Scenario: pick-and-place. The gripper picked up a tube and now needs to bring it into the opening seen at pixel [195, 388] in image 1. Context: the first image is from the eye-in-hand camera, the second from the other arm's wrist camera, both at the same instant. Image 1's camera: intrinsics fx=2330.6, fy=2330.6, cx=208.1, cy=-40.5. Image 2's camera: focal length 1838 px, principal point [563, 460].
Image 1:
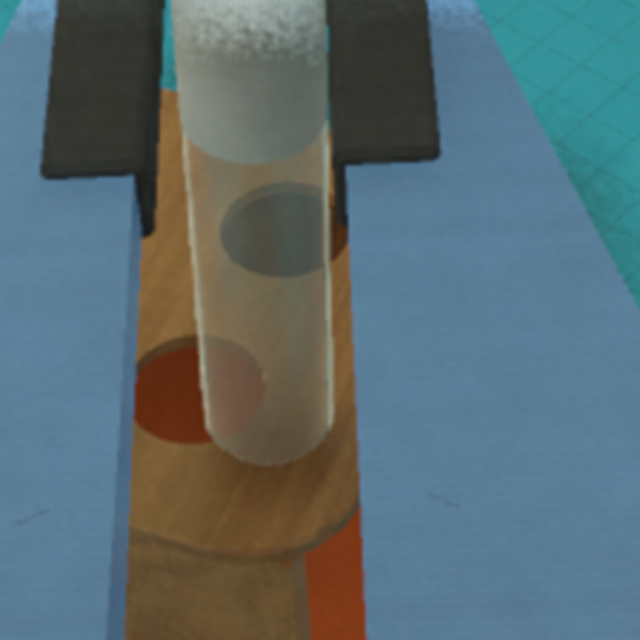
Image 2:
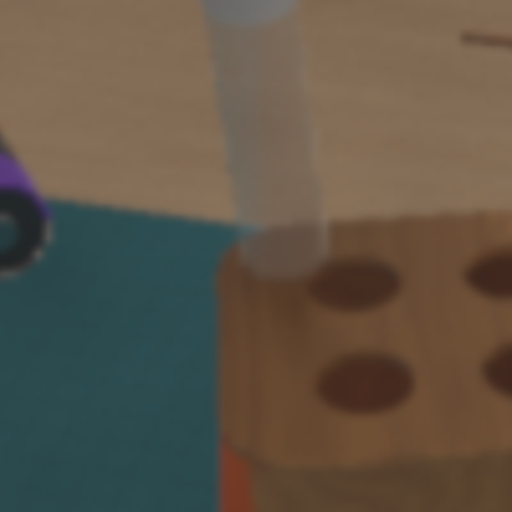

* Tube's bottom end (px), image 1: [269, 417]
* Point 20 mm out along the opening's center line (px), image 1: [175, 241]
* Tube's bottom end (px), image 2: [285, 256]
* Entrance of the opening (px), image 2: [354, 283]
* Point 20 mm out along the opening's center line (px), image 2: [346, 160]
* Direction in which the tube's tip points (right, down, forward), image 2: [0.01, 0.74, 0.67]
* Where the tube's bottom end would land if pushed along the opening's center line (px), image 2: [287, 275]
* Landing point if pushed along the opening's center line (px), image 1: [271, 439]
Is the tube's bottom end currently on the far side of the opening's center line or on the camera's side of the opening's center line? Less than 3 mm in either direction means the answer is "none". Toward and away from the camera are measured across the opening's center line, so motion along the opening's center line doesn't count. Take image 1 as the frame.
Camera's side
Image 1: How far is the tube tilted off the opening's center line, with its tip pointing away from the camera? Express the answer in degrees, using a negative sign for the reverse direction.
1
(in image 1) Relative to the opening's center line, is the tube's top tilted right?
Yes
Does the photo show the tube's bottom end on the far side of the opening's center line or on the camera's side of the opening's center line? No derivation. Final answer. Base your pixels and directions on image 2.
Far side
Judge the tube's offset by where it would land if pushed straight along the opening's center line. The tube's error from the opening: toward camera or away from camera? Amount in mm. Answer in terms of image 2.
Away from camera, 3.0 mm.
